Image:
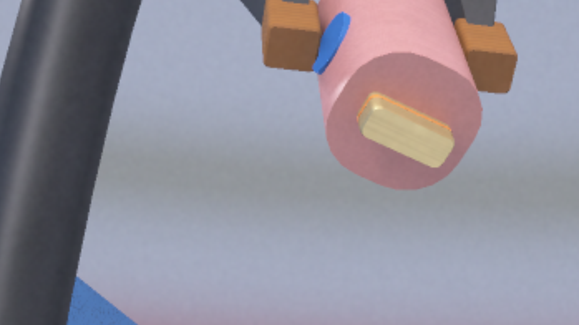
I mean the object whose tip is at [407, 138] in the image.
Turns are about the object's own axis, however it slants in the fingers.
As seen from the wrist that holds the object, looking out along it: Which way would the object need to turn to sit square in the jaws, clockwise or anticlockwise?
clockwise

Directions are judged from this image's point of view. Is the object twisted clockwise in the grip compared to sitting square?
yes

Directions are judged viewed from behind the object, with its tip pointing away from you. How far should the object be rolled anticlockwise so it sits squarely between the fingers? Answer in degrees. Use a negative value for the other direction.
-19.7

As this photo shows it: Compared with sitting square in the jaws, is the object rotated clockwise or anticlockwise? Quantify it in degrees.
19.7° clockwise
